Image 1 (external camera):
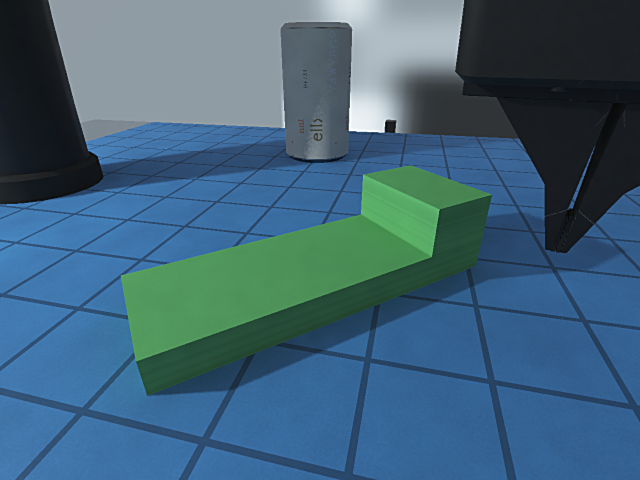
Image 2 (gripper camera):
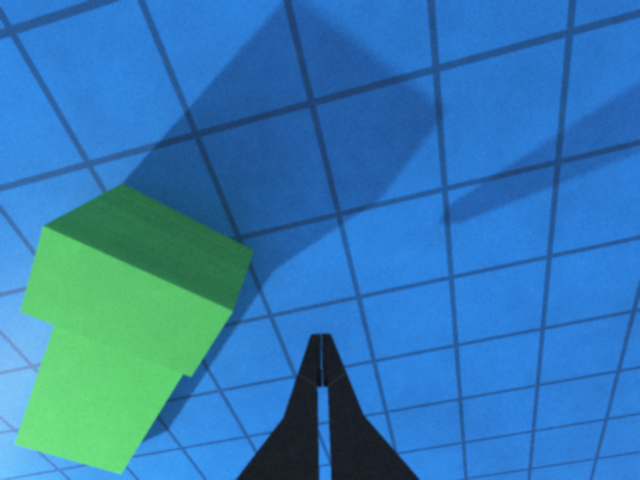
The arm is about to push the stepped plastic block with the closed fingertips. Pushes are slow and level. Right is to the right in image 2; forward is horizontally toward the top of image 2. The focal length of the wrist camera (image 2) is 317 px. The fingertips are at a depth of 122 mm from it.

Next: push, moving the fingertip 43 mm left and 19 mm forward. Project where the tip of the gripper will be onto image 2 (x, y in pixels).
(201, 299)

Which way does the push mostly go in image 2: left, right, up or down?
left

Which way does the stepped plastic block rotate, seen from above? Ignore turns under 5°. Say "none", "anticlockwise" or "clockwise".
anticlockwise
